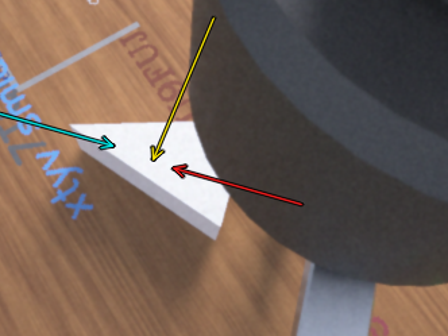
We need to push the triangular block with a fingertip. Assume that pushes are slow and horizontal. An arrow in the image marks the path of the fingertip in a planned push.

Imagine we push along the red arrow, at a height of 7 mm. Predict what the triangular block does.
It slides along with almost no turn.
